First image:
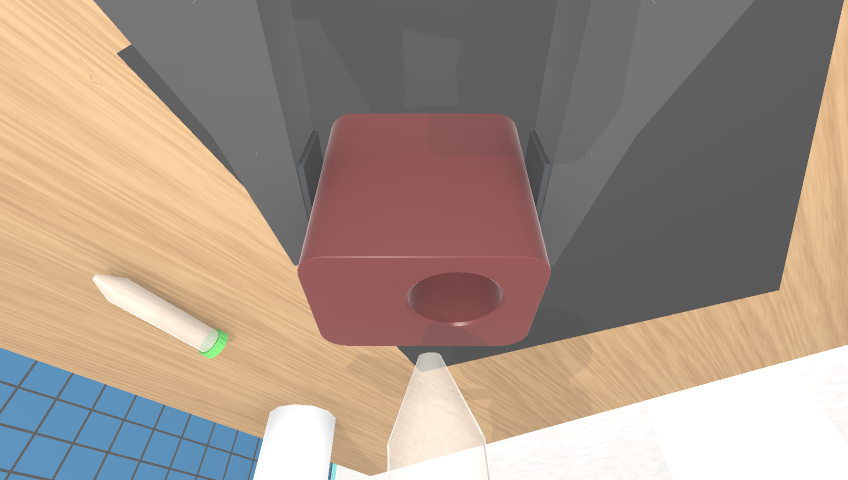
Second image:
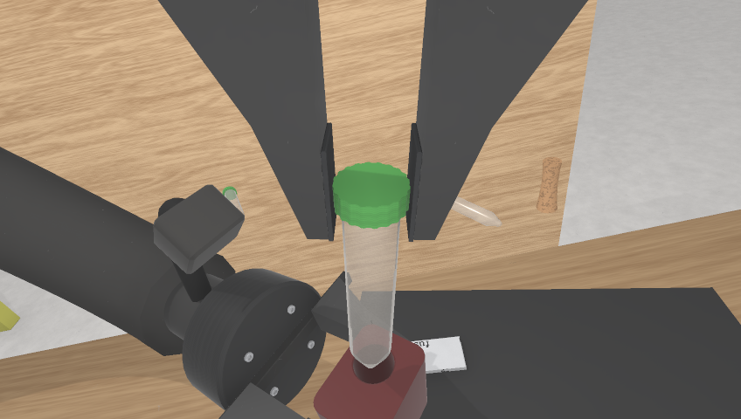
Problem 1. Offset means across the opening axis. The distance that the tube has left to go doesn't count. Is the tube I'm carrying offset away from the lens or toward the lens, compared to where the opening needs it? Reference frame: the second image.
It's offset toward the lens.
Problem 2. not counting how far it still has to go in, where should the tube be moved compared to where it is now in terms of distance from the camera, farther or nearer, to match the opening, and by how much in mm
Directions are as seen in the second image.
farther, 6 mm
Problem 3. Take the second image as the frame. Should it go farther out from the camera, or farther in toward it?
Farther out from the camera, 6 mm.
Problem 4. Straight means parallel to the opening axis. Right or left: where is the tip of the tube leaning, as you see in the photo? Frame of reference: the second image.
left
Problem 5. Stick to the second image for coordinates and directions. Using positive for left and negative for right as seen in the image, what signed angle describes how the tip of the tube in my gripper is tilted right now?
7°
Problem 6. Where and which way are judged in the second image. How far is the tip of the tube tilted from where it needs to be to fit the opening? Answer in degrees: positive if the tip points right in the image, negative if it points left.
-7°
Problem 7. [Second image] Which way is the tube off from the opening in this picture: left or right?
left
